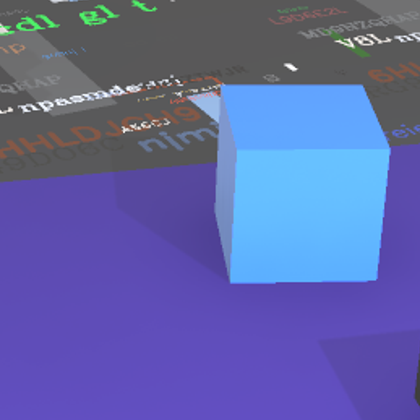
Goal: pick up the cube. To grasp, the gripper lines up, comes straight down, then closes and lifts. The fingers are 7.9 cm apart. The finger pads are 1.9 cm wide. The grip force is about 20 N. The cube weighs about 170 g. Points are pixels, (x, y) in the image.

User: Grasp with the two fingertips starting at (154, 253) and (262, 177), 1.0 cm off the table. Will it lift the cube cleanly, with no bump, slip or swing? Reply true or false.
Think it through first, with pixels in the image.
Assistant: Way in: clear.
The fingers overlap it by 4.7 cm from their tips.
They meet a corner or a slope.
That's too steep for friction to hold.
Answer: false
